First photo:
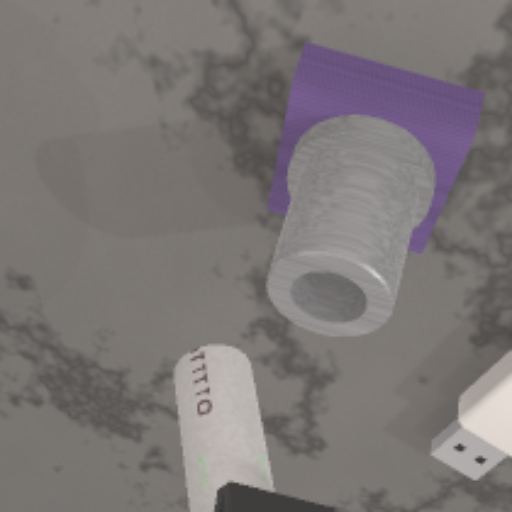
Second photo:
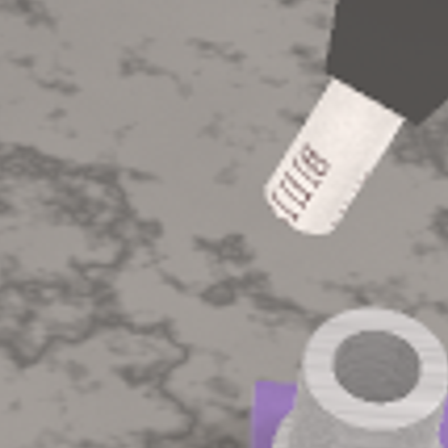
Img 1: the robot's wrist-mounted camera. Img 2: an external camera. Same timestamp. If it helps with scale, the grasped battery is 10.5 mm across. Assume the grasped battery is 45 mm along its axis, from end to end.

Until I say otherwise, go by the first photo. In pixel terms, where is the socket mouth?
(328, 298)
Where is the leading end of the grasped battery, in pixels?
(212, 370)
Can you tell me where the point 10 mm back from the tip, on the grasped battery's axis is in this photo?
(221, 426)
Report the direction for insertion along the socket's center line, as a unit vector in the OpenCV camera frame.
[0.25, -0.87, 0.43]
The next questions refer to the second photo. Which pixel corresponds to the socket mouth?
(376, 366)
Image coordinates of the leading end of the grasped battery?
(300, 207)
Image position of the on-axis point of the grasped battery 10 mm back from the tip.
(334, 153)
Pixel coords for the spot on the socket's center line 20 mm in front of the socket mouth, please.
(394, 279)
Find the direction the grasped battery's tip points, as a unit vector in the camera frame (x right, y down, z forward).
[-0.39, 0.67, 0.63]
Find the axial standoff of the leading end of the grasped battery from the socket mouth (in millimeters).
23.3
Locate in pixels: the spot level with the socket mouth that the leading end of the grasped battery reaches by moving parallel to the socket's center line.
(283, 310)
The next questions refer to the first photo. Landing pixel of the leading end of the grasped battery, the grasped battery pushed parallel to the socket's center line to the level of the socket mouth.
(255, 240)
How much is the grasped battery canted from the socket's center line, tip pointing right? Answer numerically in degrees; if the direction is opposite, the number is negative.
-20
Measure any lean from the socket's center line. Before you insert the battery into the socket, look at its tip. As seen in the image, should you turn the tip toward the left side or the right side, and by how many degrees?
The right side, 20 degrees
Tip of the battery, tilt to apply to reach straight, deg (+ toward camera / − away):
14°
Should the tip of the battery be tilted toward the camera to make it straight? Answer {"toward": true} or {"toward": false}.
{"toward": true}
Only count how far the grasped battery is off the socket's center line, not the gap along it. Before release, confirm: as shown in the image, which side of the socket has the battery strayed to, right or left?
Left
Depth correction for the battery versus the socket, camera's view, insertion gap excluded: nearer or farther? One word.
farther
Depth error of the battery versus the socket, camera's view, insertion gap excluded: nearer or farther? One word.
nearer
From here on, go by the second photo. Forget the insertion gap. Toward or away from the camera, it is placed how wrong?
Too far away from the camera
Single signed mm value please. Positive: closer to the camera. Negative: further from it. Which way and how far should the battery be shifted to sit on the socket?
6.4
